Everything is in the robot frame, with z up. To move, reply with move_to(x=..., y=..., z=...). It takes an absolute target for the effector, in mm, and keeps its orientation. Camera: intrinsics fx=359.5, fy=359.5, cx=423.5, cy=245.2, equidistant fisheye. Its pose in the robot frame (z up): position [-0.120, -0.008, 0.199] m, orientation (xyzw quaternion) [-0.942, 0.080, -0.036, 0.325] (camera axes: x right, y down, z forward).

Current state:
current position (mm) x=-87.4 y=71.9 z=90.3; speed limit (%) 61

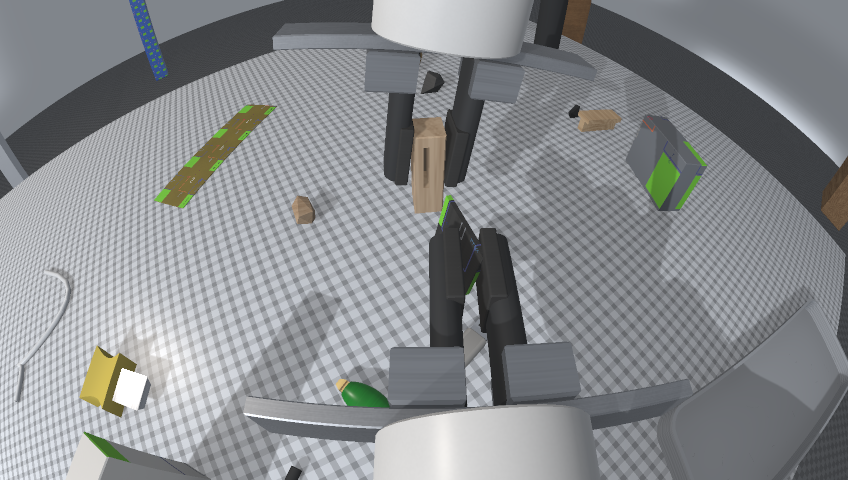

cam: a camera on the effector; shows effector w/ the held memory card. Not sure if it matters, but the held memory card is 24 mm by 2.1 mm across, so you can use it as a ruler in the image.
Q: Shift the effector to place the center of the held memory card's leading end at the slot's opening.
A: move_to(x=-88.6, y=101.2, z=92.1)
